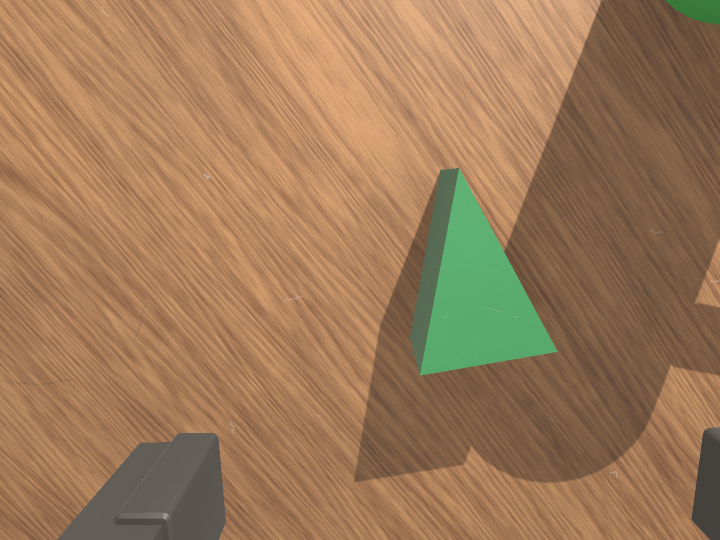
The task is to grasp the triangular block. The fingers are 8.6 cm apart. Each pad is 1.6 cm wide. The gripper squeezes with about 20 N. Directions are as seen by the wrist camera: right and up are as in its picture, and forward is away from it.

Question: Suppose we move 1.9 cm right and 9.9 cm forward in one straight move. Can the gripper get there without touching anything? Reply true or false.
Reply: true

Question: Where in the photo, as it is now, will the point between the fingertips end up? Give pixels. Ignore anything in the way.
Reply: (453, 366)

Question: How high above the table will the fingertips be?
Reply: 0.7 cm
